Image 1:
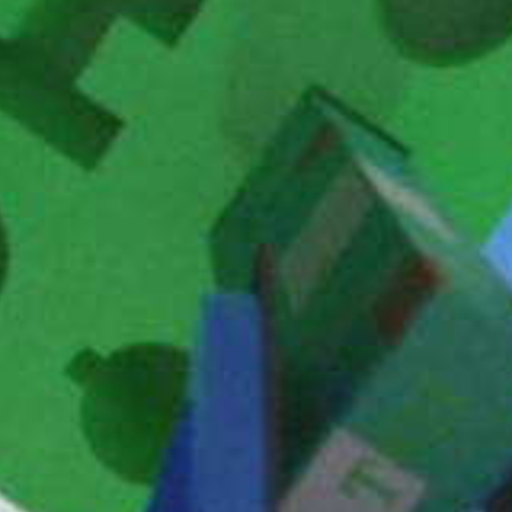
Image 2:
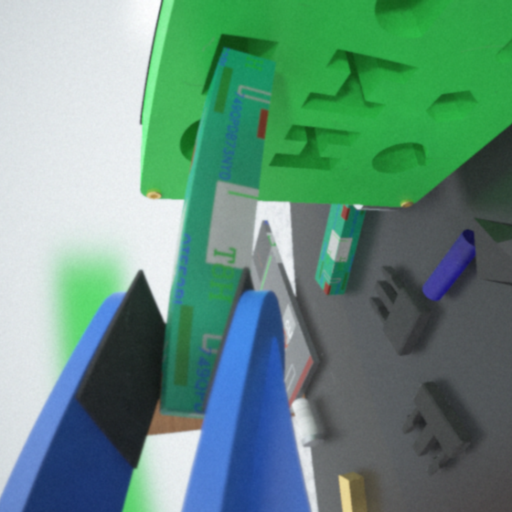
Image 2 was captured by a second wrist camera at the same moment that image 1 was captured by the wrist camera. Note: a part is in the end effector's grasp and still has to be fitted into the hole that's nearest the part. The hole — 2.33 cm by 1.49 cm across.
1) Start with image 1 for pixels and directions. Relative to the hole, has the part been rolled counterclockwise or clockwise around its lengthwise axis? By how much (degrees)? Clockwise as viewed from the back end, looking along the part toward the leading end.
0.0°
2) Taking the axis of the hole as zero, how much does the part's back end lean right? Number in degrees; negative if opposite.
10.5
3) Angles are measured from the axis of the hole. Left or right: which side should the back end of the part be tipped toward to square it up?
Left
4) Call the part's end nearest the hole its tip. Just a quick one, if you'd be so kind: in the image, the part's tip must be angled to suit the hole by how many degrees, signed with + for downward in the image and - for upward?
+4.9°
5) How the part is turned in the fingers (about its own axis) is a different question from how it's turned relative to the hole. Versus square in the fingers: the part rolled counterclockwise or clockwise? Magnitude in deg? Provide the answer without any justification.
clockwise, 29.8°
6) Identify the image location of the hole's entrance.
(307, 195)
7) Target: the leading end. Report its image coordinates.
(305, 199)
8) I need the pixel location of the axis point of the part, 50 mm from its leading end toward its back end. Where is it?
(363, 324)
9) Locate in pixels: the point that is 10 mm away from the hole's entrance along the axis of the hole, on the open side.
(300, 206)
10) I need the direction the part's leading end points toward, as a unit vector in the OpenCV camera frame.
[0.11, -0.30, 0.95]
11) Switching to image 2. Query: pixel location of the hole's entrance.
(237, 69)
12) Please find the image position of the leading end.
(238, 81)
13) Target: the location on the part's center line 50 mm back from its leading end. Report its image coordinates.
(208, 263)
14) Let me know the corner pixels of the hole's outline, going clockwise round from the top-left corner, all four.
(221, 33), (279, 42), (252, 99), (200, 95)
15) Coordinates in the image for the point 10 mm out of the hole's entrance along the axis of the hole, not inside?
(239, 97)
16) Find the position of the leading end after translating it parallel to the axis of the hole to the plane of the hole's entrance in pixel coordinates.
(237, 69)
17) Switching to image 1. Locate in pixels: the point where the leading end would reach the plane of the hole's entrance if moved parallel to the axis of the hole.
(308, 194)
